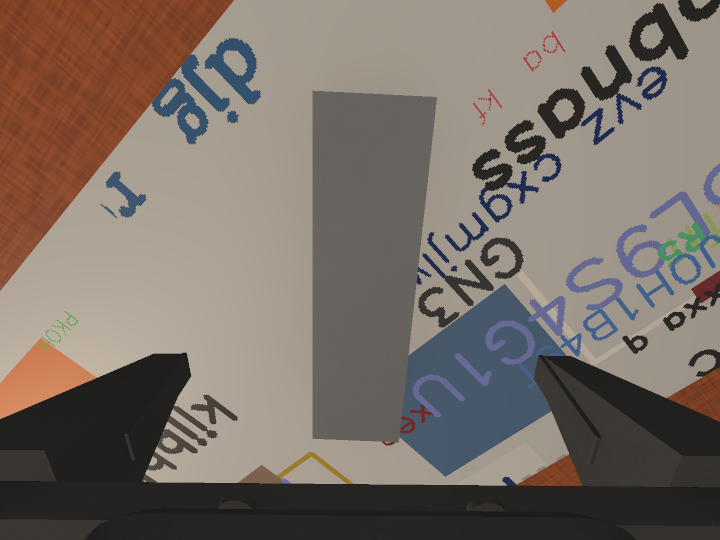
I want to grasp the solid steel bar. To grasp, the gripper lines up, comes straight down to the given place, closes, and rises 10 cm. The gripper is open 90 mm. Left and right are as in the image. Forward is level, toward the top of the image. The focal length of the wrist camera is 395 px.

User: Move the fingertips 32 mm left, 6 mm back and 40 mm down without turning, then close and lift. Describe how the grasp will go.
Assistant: A finger hits the solid steel bar on the way in.

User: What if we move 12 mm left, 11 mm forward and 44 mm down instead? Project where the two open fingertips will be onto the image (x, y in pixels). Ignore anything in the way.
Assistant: (201, 262) and (457, 264)
